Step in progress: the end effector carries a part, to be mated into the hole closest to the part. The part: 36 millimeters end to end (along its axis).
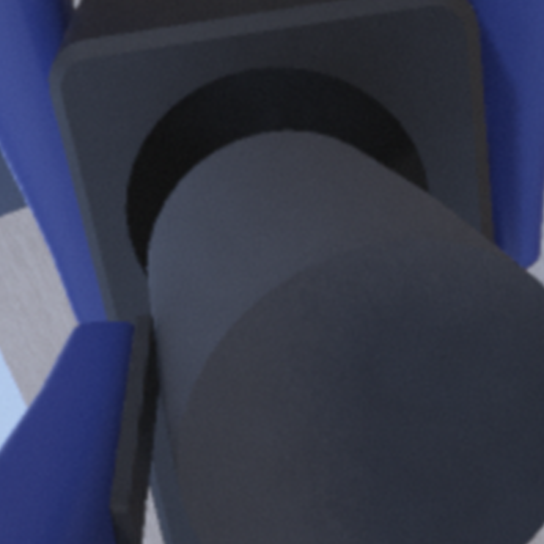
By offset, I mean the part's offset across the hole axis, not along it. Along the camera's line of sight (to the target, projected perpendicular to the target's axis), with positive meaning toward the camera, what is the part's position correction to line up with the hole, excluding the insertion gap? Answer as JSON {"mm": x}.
{"mm": 2.2}
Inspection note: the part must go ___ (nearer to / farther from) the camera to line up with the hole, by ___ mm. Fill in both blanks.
Nearer to, 2.2 mm
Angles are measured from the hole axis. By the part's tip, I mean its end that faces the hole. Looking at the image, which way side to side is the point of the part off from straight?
Left
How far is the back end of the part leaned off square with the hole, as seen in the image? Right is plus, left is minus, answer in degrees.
12°
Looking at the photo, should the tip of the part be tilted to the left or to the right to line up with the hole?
To the right.
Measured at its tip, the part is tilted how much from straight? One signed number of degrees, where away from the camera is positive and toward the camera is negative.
+5°
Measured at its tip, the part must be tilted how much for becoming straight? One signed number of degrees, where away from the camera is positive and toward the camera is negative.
-5°
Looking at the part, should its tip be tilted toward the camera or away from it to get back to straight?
toward
